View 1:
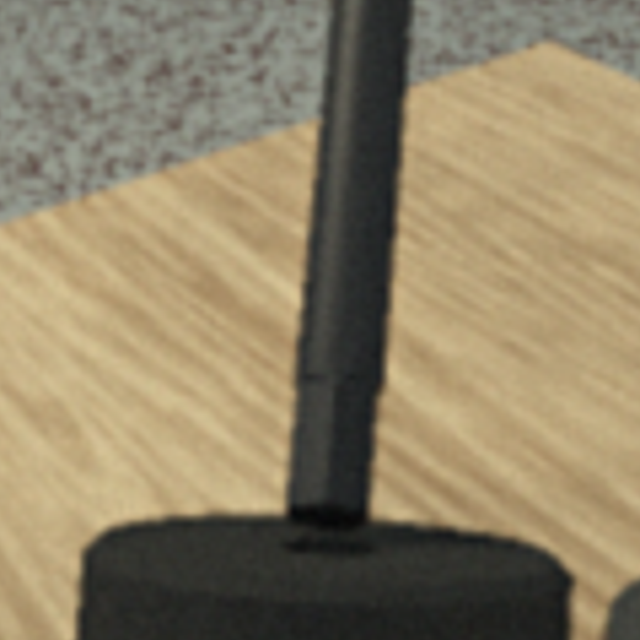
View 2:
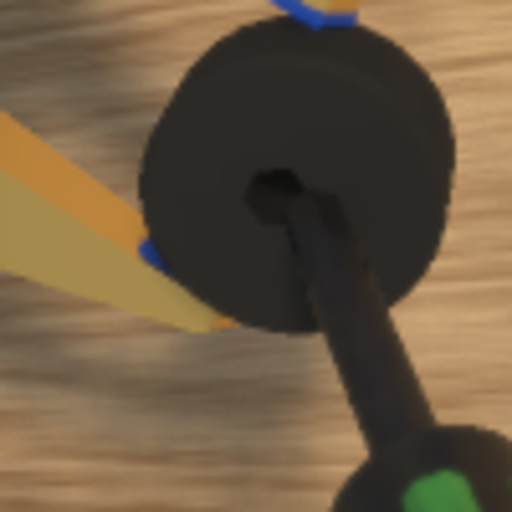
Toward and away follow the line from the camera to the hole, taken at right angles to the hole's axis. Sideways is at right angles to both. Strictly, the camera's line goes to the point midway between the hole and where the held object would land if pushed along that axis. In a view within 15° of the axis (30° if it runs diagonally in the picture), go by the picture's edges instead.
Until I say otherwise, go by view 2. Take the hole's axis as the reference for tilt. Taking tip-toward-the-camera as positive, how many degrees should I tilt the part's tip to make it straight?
-3 degrees
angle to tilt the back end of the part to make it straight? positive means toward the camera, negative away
+3°
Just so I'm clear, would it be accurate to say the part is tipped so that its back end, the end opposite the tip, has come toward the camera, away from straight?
No
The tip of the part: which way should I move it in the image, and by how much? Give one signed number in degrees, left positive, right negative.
-22°
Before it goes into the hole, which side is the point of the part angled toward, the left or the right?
It's angled toward the left.
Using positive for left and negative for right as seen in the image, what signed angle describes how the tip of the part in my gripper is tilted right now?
22°
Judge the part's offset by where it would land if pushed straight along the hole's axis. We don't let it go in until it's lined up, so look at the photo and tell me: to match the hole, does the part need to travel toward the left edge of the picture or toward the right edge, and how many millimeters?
Toward the left edge, 4.2 mm
